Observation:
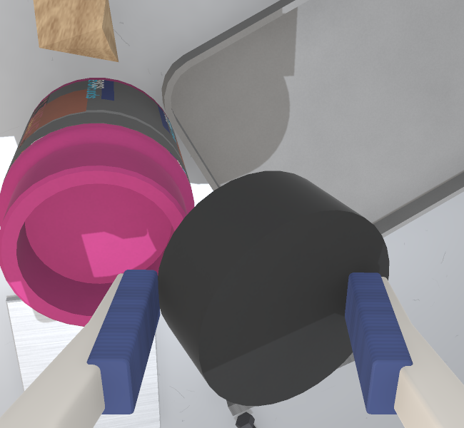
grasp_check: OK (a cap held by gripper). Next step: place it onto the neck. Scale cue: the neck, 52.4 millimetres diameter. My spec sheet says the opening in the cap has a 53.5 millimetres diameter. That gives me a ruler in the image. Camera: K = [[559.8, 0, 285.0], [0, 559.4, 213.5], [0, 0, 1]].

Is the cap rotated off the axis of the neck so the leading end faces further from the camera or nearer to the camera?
Nearer
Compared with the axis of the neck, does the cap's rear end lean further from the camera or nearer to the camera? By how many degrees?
Further, 4°
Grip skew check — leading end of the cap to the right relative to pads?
No
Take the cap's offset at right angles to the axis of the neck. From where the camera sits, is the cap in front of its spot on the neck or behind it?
behind
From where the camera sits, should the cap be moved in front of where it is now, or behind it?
in front
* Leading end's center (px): [252, 263]
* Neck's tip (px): [100, 253]
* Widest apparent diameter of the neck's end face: 188 px
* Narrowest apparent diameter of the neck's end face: 155 px
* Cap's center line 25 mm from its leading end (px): [300, 311]
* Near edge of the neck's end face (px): [77, 172]
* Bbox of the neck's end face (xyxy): [1, 171, 189, 326]
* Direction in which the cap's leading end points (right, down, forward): [-0.54, -0.42, 0.73]
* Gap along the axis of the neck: 0.009 m
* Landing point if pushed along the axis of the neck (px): [246, 249]
